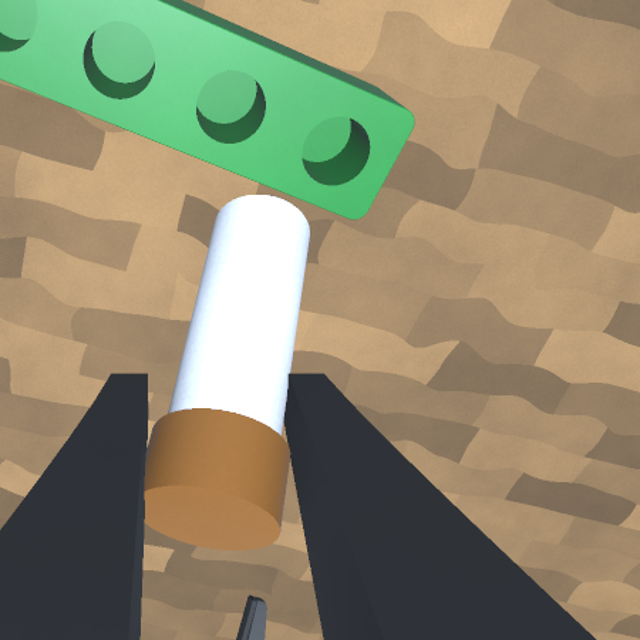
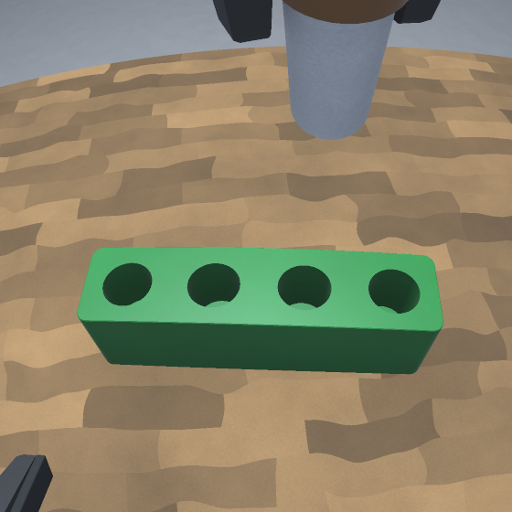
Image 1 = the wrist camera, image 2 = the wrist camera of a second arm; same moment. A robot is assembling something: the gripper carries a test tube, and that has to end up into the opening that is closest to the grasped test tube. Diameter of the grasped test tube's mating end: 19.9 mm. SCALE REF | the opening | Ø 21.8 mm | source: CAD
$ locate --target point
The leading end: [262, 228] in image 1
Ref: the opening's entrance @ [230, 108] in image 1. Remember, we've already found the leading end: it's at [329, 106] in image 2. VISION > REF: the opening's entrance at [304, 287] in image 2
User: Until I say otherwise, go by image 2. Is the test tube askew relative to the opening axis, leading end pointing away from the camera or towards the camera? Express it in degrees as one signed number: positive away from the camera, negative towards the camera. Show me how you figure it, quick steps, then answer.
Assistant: If it were straight, the test tube would be seen about 55° from end-on
It's seen about 27° from end-on
Its tail end leans 55 - 27 = 28° towards the camera, so its leading end points away from the camera
Answer: 28

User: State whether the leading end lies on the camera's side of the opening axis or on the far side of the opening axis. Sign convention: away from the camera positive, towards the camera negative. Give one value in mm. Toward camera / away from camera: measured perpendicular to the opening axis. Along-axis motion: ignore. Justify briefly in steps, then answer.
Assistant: Leading end at [329, 106], opening at [304, 287]
Gap along the axis ≈ 91.9 mm
Pushed straight in, it lands at [311, 299]
Its miss has a component of 11.5 px towards the camera
Scale that way ≈ 2.08 px/mm
Offset = 11.5 / 2.08 = 5.5 mm
Answer: -5.5

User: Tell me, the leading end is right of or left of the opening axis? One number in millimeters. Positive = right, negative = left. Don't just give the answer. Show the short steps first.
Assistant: Leading end at [329, 106], opening at [304, 287]
Gap along the axis ≈ 91.9 mm
Pushed straight in, it lands at [311, 299]
Its miss has a component of 7.7 px right
Scale that way ≈ 2.5 px/mm
Offset = 7.7 / 2.5 = 3.1 mm
Answer: 3.1
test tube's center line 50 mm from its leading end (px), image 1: [222, 432]
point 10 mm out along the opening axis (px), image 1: [233, 114]
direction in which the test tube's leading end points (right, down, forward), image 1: [0.20, -0.82, 0.53]
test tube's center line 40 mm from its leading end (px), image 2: [338, 13]
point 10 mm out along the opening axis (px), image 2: [305, 272]
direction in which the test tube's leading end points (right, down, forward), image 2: [0.07, -0.02, 1.00]
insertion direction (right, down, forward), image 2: [0.01, 0.45, 0.89]
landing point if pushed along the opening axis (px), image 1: [231, 129]
